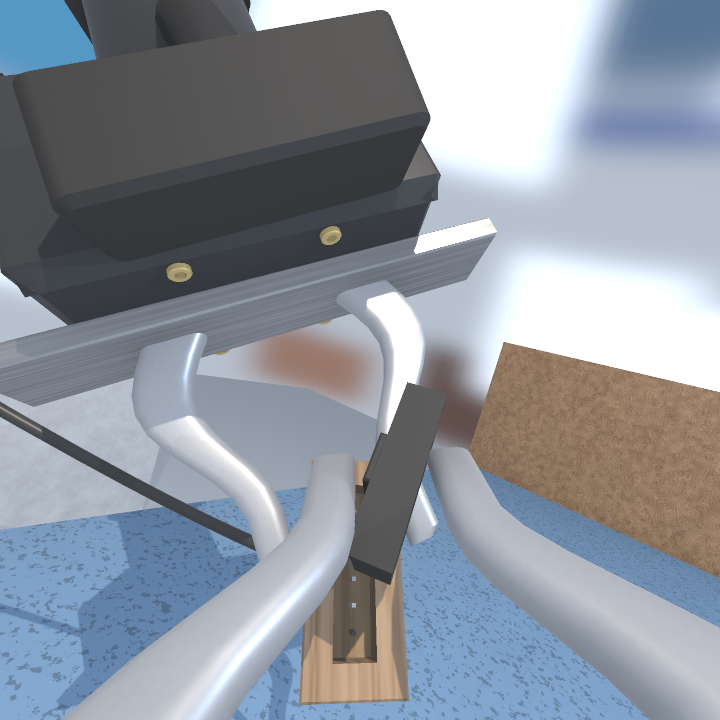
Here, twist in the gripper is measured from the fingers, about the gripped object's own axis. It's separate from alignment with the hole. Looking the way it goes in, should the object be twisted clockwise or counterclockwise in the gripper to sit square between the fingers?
It should be twisted counterclockwise in the gripper.
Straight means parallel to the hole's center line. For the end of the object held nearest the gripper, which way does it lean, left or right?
left
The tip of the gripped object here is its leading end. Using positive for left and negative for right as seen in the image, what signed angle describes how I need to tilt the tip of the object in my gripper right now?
9°
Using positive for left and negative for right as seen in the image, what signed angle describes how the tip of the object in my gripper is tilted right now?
-9°
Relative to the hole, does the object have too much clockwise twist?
Yes.
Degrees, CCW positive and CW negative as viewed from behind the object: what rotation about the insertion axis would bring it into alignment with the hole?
22°
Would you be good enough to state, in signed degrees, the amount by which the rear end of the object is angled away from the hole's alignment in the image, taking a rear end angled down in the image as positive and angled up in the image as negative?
-5°
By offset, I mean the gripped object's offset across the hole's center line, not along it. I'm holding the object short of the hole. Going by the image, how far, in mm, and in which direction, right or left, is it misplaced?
7.9 mm, right
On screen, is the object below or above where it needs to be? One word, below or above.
above
